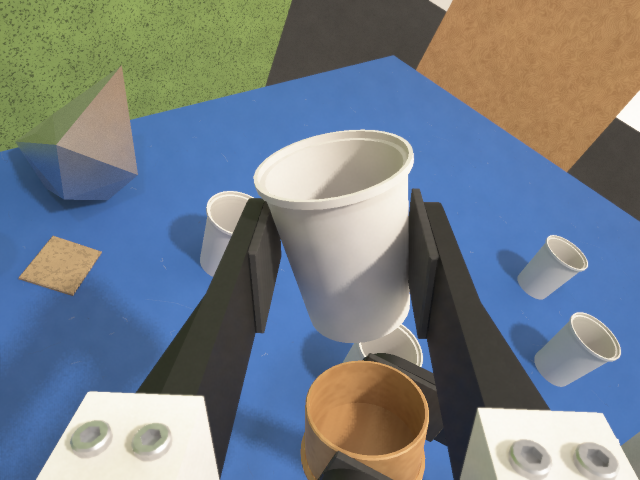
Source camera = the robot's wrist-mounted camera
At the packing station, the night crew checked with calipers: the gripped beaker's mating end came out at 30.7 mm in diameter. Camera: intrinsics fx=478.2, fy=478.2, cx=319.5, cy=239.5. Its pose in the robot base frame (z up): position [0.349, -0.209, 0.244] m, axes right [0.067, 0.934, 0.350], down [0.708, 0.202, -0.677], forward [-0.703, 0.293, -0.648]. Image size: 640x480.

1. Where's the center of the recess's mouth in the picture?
(366, 404)

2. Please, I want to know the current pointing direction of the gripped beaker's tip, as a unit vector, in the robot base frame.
[0.22, 0.50, -0.84]

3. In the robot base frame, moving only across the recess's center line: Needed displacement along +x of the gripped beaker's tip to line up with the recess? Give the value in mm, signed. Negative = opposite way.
16.3

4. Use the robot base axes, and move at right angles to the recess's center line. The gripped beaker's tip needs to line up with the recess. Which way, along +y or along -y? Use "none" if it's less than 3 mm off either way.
none

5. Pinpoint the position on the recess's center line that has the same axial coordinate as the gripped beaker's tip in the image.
(372, 344)

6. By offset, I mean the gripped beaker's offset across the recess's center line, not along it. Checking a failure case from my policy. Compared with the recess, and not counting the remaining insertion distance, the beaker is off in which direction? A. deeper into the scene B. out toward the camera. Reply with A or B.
A

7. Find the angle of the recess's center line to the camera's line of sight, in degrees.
41

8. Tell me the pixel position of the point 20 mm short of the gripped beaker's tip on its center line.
(349, 253)

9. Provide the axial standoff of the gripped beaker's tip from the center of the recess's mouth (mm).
24.0

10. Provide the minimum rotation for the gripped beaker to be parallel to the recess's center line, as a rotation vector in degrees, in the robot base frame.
[-11, -1, -3]

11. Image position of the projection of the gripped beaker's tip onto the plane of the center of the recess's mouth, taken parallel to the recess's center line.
(354, 363)

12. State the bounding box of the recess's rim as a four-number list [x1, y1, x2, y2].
[309, 362, 425, 455]

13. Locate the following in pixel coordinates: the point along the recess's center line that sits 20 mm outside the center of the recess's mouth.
(371, 354)

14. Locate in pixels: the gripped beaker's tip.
(358, 306)

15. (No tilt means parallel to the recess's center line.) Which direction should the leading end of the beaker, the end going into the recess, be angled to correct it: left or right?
left

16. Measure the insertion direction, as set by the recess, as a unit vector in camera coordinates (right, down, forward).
[-0.02, 0.86, 0.51]

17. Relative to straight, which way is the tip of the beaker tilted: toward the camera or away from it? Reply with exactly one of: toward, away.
away

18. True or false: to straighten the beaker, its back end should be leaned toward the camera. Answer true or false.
false
